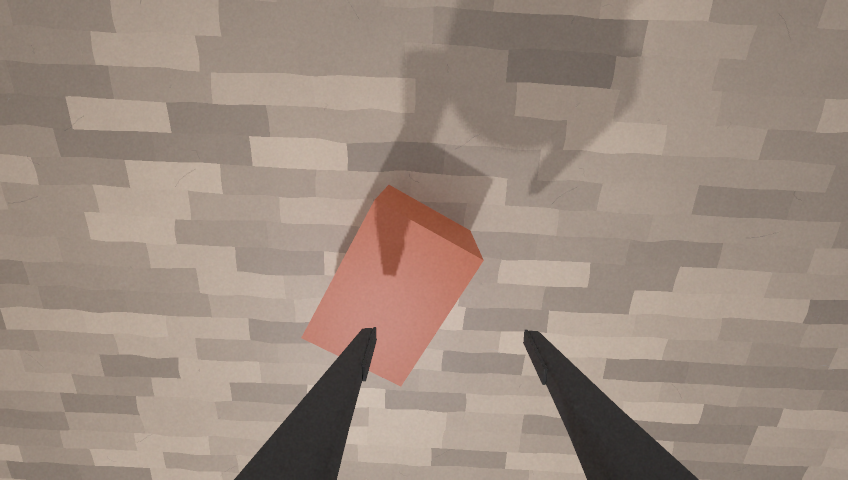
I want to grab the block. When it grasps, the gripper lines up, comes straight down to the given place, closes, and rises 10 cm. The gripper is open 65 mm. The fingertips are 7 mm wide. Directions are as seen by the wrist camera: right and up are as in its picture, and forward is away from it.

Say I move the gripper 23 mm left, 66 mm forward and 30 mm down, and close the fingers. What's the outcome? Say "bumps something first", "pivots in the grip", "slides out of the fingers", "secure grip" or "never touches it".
slides out of the fingers

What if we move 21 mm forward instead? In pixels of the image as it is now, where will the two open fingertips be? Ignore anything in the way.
[382, 322] and [511, 324]

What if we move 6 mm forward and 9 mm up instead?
[378, 311] and [519, 313]

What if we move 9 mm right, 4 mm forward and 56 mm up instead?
[398, 207] and [542, 209]

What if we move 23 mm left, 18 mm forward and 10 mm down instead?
[336, 343] and [467, 345]

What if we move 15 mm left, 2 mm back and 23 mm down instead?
[342, 388] and [491, 390]

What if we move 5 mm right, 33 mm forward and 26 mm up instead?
[394, 269] and [515, 271]

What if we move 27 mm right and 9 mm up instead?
[437, 312] and [584, 315]
